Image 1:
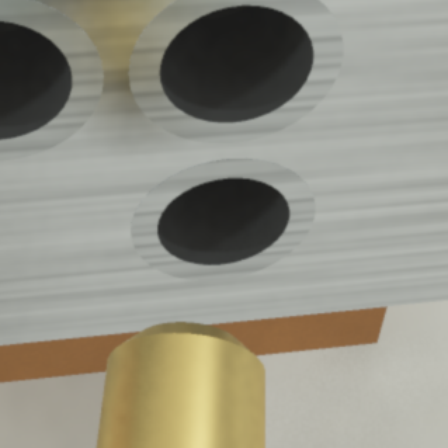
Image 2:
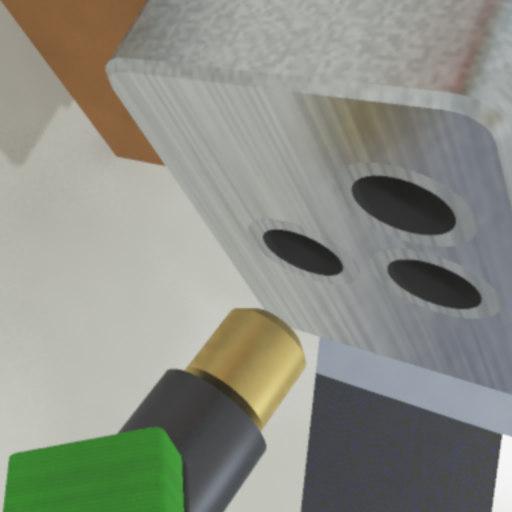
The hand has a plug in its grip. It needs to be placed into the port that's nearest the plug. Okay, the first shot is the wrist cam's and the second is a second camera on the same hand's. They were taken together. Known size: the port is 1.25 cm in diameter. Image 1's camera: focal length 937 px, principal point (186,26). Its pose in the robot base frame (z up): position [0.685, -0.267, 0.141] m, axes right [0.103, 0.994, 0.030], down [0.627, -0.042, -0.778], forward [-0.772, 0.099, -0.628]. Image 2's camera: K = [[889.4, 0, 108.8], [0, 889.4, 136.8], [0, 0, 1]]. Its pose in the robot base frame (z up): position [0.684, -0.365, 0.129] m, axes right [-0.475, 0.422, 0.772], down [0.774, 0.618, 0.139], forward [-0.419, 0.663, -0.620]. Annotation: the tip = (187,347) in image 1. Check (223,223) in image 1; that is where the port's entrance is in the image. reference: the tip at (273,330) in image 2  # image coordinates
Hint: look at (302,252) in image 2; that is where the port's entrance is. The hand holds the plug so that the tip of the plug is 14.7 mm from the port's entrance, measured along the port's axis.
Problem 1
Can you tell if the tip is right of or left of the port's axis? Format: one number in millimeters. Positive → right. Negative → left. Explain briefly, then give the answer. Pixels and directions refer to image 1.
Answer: Tip at (187,347), port at (223,223)
Gap along the axis ≈ 14.7 mm
Pushed straight in, it lands at (165,202)
Its miss has a component of 53.4 px left
Scale that way ≈ 10.97 px/mm
Offset = 53.4 / 10.97 = 4.9 mm
Answer: -4.9

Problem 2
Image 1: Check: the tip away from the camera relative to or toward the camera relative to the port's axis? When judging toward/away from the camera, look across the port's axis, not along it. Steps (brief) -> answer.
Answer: Image 1: tip at (187,347), port at (223,223)
Image 2: tip at (273,330), port at (302,252)
Let g be the gap along the axis, d the offset away from image 1's camera, and s the offset to the right in image 1
s ≈ -4.9 mm
In image 1 it looks 8.7 mm out along the axis: 0.79 g + 0.62 d + 0.02 s = 8.7
In image 2 it looks 0.7 mm across the axis (right is positive): -0.81 d + 0.59 s = 0.7
Solving: g = 14.6 mm, d = -4.4 mm
Answer: Toward

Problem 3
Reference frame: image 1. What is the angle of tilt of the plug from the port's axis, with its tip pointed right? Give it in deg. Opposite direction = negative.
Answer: 12

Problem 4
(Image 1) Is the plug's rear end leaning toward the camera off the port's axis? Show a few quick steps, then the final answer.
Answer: If it were straight, the plug would be seen about 58° from end-on
It's seen about 64° from end-on
Its rear end leans 64 - 58 = 6° away from the camera, so its tip points toward the camera
Answer: No
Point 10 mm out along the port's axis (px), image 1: (243,316)
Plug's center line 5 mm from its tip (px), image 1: (183,412)
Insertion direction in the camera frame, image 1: [-0.13, -0.63, 0.77]
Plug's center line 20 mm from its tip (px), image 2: (186,449)
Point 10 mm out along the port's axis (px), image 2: (276,311)
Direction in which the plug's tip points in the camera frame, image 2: [0.62, -0.64, 0.45]
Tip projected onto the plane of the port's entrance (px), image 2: (314,238)

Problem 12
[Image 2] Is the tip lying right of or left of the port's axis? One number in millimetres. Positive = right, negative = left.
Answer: 0.7

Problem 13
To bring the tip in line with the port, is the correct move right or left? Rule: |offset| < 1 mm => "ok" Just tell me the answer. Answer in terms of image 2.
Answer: ok
